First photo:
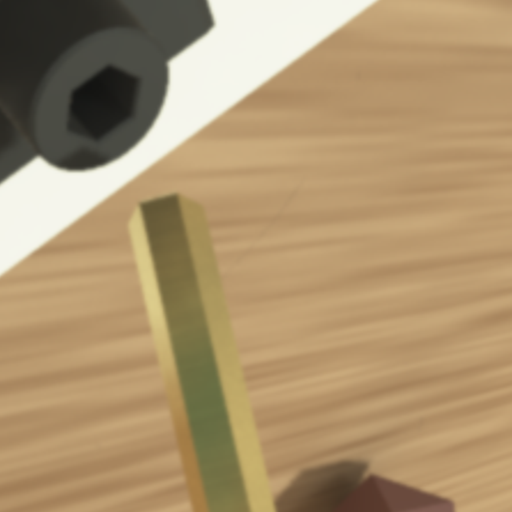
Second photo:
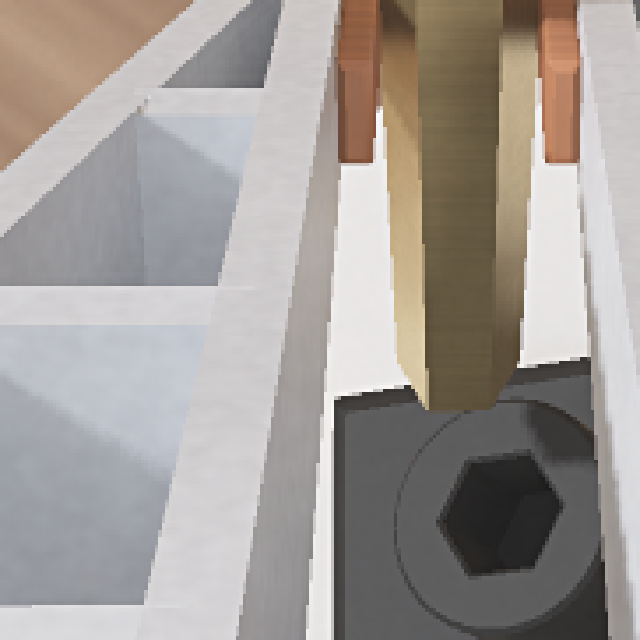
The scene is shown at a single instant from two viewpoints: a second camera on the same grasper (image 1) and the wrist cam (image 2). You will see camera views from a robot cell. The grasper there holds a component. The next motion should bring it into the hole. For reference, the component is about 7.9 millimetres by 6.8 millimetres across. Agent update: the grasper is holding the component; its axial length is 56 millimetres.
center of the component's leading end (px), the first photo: x=164, y=211
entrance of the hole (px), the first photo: x=103, y=106
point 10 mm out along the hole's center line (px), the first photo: x=162, y=176
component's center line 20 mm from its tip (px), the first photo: x=207, y=395
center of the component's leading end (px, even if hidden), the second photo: x=458, y=363
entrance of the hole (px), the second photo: x=499, y=513
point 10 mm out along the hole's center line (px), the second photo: x=436, y=477
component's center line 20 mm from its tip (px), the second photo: x=459, y=224
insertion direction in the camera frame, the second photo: [0.33, 0.36, 0.87]
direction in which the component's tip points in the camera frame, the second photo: [-0.08, 0.48, 0.87]
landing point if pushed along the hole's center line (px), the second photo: x=504, y=395
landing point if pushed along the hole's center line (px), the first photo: x=123, y=161
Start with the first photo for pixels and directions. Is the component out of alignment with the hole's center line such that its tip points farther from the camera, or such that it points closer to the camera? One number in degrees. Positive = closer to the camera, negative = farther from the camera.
1
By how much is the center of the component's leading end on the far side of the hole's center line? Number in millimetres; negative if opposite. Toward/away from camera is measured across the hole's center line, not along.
7.7
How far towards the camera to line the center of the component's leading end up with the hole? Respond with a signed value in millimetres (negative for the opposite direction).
7.7
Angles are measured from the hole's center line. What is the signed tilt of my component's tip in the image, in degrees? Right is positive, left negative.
24°
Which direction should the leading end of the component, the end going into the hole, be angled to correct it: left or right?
left
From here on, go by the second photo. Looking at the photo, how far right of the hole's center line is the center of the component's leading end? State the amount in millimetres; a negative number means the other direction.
0.1
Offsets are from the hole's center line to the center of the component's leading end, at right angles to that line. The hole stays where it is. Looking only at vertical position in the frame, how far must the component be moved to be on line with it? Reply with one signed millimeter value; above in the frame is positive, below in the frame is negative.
-8.0 mm
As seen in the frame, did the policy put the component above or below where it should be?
Above
